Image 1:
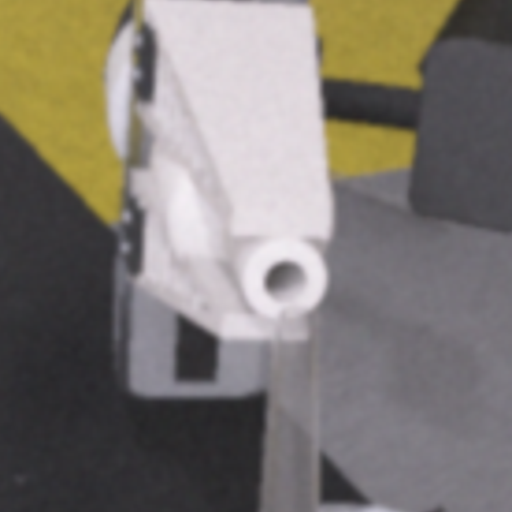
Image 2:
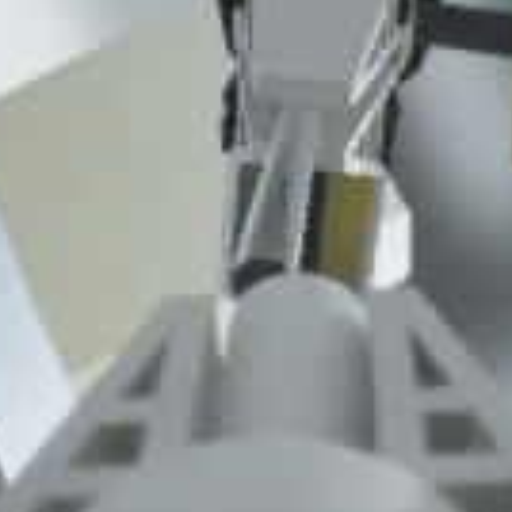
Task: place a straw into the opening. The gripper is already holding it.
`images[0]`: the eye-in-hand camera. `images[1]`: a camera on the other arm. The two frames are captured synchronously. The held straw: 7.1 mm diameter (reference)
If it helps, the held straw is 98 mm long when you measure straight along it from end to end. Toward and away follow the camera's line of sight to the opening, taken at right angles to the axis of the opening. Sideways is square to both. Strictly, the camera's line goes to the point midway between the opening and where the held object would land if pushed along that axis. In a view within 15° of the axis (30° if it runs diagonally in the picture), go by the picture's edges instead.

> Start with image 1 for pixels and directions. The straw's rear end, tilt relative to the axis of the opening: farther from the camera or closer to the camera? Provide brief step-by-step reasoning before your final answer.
Tip at (295, 324)
50 mm back along its center line: (291, 456)
If it were straight, that would be at (362, 456)
The difference has a component of 30.1 px closer to the camera
At about 6.78 px/mm, that's 30.1 / 6.78 = 4.4 mm
Its rear end leans asin(4.4 / 50) = 5° that way, so its tip points farther from the camera
Final answer: closer

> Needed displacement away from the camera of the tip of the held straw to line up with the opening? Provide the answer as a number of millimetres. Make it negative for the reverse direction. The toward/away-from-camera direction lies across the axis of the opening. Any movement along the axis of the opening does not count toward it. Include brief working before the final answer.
Image 1: tip at (295, 324), opening at (285, 281)
Image 2: tip at (261, 284), opening at (300, 332)
Let g be the gap along the axis, d the offset away from image 1's camera, and s the offset to the right in image 1
s ≈ -1.8 mm
In image 1 it looks 7.1 mm out along the axis: 0.35 g + 0.94 d + 0.01 s = 7.1
In image 2 it looks 4.9 mm out along the axis: 0.53 g + 0.35 d + 0.77 s = 4.9
Solving: g = 9.1 mm, d = 4.2 mm
Final answer: -4.2

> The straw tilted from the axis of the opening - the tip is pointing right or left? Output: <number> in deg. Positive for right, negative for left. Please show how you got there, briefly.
Tip at (295, 324)
50 mm back along its center line: (291, 456)
If it were straight, that would be at (362, 456)
The difference has a component of 62.4 px left
At about 7.72 px/mm, that's 62.4 / 7.72 = 8.1 mm
Its rear end leans asin(8.1 / 50) = 9° that way, so its tip points right
Final answer: 9
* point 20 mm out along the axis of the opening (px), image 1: (306, 321)
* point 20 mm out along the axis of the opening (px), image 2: (307, 241)
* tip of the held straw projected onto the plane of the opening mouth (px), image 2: (255, 327)
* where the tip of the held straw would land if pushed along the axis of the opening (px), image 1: (286, 306)

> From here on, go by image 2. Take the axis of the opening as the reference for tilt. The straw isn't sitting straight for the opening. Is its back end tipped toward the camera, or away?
Away

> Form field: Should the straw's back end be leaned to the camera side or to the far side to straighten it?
The back end should be leaned 11° to the camera side.
